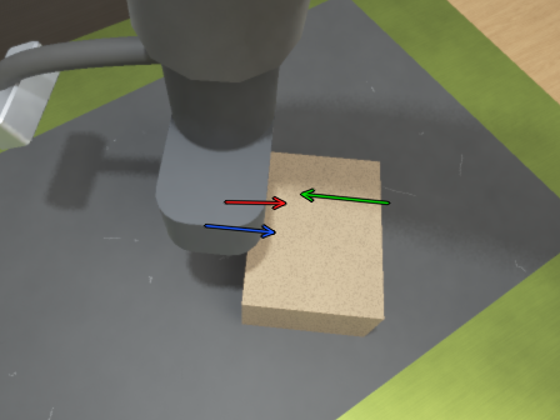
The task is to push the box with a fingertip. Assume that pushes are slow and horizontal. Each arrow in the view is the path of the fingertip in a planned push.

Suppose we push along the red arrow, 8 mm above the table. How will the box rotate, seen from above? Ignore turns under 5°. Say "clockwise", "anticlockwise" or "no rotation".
clockwise
